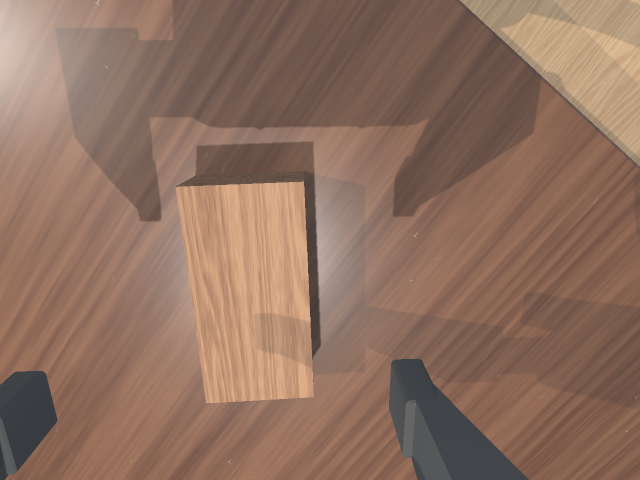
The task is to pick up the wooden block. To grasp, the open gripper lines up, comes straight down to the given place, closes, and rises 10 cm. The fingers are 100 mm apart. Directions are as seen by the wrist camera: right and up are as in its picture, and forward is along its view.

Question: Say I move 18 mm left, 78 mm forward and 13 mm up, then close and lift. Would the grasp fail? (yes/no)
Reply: no

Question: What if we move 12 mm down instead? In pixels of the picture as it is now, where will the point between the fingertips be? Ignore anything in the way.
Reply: [223, 430]

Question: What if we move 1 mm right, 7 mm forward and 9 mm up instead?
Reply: [232, 355]

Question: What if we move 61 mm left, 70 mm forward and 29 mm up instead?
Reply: [130, 274]

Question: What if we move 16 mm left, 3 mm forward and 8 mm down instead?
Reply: [175, 413]

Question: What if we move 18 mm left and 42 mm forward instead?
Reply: [203, 351]

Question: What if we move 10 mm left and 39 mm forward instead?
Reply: [223, 353]

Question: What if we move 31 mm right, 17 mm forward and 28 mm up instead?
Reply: [327, 291]
